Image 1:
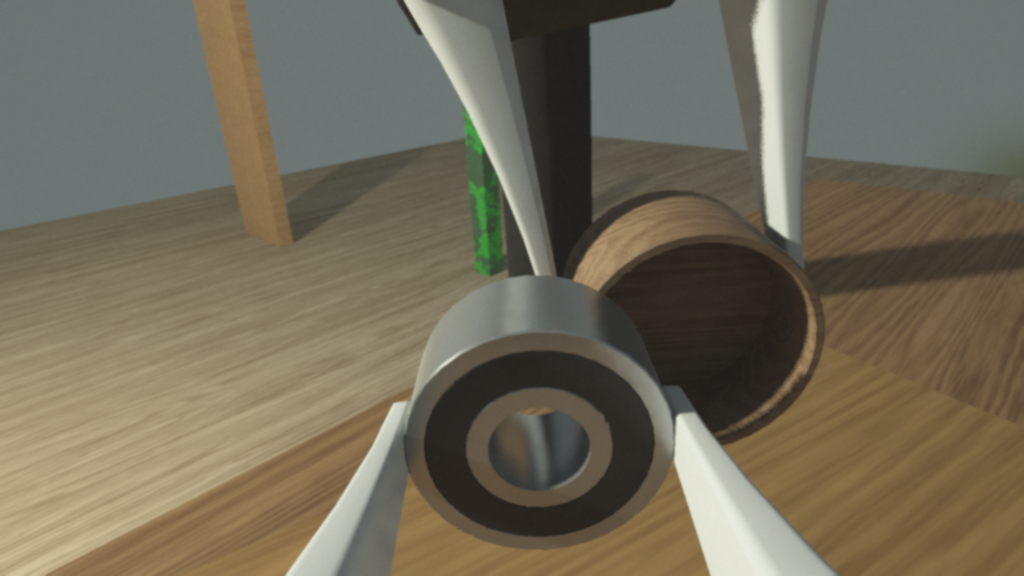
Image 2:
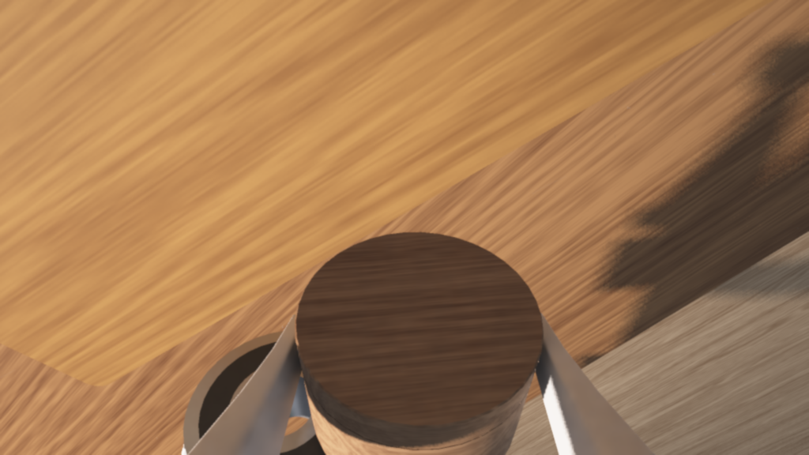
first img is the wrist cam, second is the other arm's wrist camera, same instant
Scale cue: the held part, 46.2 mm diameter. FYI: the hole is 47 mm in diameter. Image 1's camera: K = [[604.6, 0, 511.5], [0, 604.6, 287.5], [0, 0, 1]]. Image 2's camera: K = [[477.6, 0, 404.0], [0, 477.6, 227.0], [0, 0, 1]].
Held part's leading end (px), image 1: [534, 379]
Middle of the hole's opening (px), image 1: [698, 351]
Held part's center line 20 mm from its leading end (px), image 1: [538, 442]
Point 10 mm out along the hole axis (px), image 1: [712, 377]
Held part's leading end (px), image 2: [280, 403]
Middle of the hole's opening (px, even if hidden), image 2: [414, 392]
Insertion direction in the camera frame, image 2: [0.01, -0.77, -0.64]
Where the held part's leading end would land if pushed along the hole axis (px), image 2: [278, 397]
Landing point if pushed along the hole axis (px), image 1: [534, 371]
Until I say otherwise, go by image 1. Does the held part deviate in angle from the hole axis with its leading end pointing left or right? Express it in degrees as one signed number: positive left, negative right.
0
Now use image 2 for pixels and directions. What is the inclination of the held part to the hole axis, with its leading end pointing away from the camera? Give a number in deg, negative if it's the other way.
0
